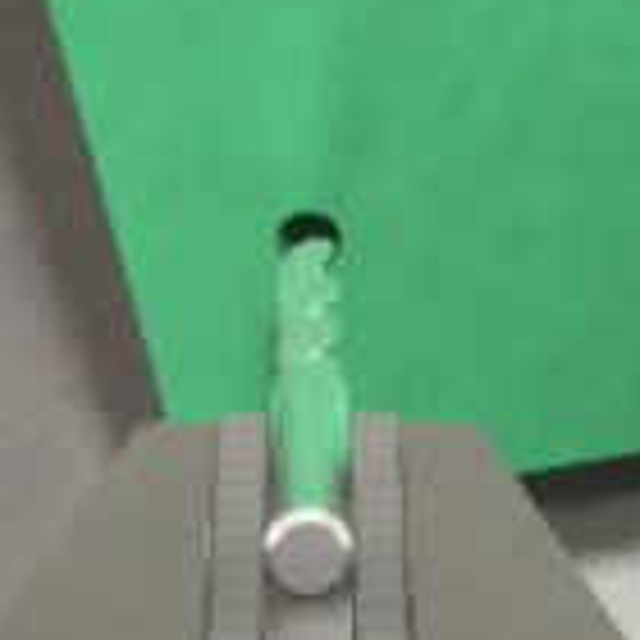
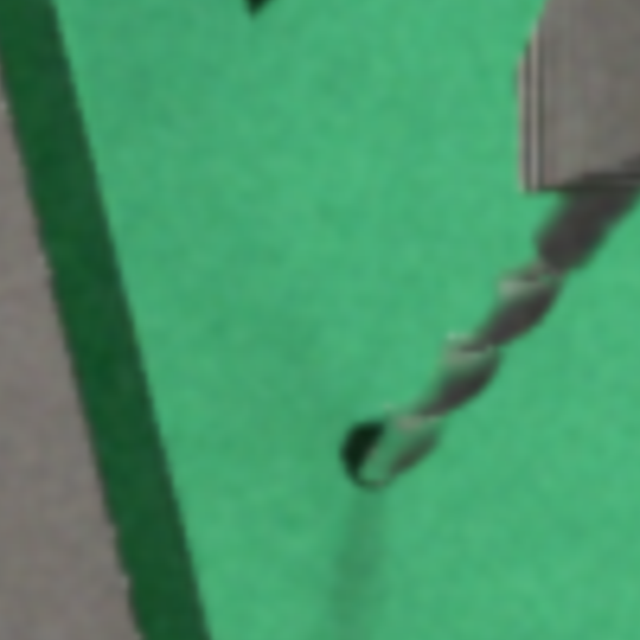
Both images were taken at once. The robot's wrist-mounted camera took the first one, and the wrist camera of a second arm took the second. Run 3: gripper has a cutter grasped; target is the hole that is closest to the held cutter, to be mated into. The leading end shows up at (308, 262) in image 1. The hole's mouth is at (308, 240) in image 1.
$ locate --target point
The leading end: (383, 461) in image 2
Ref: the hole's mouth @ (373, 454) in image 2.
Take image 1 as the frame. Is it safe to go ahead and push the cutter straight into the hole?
Not yet. Swing the cutter's back end 20° away from the camera, pivoting on its leading end. Then push it straight in.
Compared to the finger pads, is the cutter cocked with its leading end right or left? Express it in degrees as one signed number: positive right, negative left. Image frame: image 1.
0
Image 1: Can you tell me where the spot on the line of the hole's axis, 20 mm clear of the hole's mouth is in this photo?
(299, 452)
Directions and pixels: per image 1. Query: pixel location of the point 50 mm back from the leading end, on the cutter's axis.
(308, 544)
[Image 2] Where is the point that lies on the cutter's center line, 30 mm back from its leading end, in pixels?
(574, 229)
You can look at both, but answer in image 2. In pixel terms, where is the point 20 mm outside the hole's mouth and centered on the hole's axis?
(497, 437)
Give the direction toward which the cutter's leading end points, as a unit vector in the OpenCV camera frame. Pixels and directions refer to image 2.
[-0.29, 0.31, 0.90]
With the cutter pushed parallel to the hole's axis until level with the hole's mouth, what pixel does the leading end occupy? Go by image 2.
(373, 462)
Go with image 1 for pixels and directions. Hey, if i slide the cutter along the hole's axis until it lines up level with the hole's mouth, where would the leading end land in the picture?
(309, 247)
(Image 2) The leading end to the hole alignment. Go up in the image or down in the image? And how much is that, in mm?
0 mm
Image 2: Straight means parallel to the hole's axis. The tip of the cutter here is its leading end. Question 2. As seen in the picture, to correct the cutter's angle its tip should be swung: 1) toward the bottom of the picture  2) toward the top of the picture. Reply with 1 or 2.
2
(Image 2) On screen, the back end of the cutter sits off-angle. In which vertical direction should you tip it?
Down
